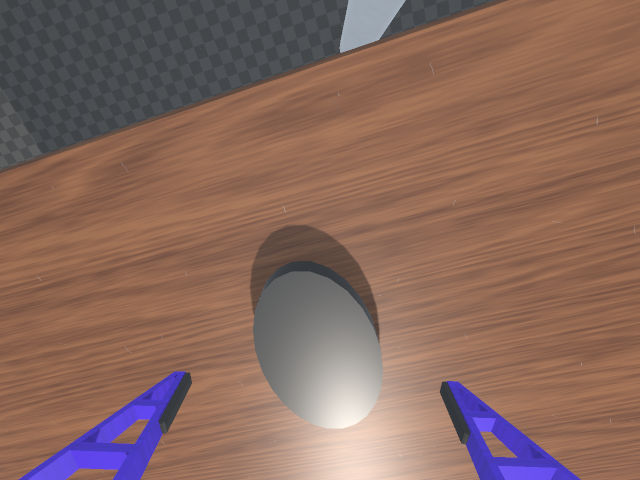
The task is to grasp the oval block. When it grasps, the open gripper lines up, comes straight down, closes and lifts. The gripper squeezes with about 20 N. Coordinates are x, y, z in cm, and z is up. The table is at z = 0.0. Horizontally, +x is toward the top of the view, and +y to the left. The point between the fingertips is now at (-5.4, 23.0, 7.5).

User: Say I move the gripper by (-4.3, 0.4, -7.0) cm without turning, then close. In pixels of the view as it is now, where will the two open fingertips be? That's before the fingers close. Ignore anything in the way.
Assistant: (243, 337) and (382, 342)

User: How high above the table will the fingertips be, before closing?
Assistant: 0.5 cm

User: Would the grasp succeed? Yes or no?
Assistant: Yes
